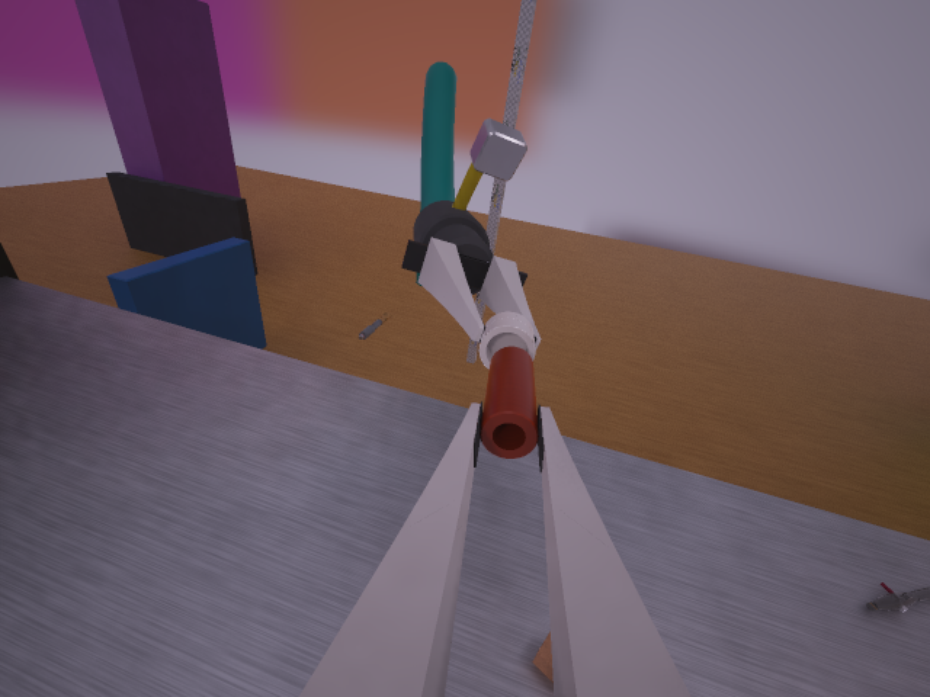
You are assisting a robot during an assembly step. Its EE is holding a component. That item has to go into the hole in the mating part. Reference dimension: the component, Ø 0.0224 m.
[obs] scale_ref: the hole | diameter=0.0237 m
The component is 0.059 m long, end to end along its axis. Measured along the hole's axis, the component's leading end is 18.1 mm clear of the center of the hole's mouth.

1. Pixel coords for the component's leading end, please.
(511, 366)

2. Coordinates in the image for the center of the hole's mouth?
(507, 351)

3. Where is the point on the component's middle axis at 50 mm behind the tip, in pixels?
(509, 422)

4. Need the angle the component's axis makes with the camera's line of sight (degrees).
27 degrees

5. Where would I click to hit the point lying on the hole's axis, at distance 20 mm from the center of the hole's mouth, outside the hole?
(505, 368)

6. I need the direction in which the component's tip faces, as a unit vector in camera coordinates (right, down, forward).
[0.13, -0.41, 0.90]

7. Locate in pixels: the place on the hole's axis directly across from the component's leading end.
(506, 366)

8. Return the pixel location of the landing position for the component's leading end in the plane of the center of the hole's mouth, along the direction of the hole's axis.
(512, 351)

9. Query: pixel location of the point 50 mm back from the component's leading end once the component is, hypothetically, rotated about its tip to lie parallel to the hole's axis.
(509, 422)

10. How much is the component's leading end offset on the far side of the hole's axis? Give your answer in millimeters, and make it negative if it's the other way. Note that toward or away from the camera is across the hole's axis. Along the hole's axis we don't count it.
-0.4

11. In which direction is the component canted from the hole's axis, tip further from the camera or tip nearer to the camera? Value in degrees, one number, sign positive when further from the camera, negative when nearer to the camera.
0

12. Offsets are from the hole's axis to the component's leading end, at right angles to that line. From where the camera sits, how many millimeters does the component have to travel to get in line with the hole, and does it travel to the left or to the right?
2.8 mm, to the left

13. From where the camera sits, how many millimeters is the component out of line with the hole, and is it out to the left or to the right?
2.8 mm, to the right
